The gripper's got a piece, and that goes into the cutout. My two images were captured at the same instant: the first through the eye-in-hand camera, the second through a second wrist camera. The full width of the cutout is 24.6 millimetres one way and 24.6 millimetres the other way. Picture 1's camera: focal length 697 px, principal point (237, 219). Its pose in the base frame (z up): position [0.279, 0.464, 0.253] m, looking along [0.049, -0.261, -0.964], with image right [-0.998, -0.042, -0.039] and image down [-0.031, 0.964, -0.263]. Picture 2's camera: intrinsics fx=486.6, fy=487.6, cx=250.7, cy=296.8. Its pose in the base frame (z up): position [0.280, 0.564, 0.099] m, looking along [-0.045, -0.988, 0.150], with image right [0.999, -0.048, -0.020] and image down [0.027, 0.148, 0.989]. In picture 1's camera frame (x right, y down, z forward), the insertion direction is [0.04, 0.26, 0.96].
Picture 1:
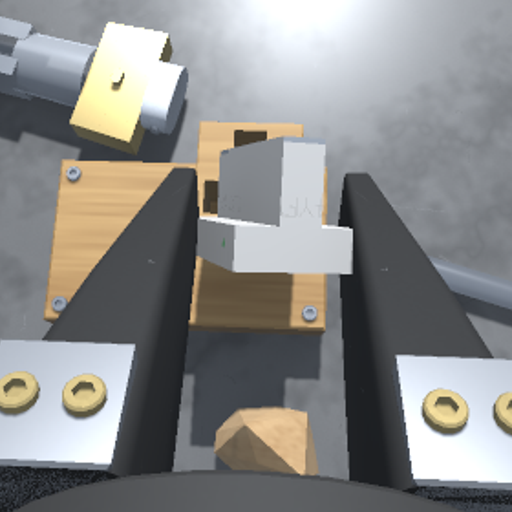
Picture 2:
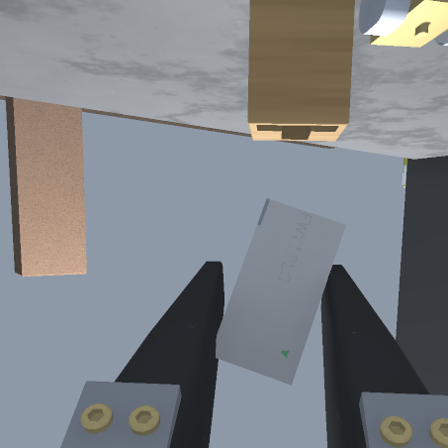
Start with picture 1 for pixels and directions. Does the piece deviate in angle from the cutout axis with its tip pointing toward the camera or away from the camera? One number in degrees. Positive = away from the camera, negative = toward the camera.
19
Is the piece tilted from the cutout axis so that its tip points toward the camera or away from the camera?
away
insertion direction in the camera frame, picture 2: [0.02, -0.99, -0.15]
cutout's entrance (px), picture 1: (249, 171)
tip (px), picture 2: (302, 223)
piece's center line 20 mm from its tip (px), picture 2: (280, 286)
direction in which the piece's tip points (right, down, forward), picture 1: [-0.26, -0.04, 0.97]
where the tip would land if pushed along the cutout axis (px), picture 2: (306, 121)
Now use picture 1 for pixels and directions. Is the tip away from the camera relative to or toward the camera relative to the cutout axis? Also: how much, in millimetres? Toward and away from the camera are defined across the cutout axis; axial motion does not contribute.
toward, 16.8 mm
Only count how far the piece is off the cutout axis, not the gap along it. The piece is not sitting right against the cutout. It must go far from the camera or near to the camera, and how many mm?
Far from the camera, by 16.8 mm.
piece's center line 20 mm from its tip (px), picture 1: (258, 202)
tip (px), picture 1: (233, 201)
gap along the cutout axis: 28.8 mm
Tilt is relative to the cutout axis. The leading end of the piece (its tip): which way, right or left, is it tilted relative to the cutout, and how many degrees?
Left, 15°
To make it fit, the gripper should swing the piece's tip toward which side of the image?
Right
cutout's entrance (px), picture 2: (295, 133)
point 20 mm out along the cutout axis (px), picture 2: (293, 196)
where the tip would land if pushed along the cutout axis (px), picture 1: (238, 232)
